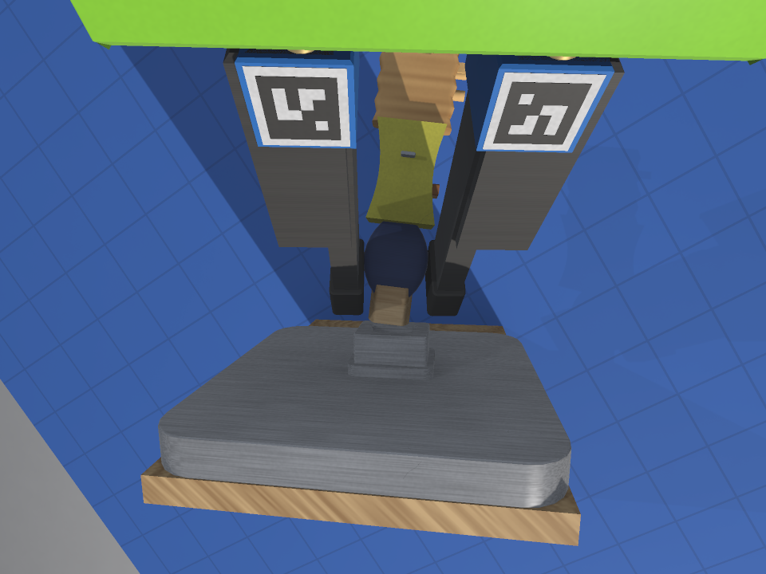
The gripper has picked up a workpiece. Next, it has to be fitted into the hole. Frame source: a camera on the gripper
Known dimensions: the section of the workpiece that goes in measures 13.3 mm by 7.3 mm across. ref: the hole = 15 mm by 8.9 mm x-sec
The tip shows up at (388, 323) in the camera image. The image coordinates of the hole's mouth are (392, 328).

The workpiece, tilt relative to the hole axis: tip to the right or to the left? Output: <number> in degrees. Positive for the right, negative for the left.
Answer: -7

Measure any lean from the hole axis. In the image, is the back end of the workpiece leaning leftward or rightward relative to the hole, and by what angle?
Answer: Rightward, 7°

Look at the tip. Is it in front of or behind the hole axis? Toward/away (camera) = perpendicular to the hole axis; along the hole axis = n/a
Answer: in front

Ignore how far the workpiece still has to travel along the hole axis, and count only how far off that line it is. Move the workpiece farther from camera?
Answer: Yes

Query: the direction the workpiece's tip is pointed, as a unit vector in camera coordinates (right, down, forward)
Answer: [-0.12, 0.99, 0.04]

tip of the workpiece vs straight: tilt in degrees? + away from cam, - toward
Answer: -8°

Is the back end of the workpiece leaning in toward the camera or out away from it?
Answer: away

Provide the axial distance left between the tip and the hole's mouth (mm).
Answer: 4

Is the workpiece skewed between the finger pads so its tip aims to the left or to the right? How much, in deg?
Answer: 6° left

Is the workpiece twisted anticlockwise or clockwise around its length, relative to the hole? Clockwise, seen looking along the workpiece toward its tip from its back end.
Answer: anticlockwise

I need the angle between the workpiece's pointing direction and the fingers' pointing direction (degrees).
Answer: 59

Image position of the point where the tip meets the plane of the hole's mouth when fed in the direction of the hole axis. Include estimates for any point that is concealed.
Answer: (388, 334)

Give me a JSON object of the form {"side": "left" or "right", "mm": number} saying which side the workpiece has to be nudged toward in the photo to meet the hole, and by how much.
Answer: {"side": "right", "mm": 2}

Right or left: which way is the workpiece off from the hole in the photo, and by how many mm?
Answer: Left, 2 mm

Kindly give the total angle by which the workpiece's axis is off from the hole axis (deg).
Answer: 11
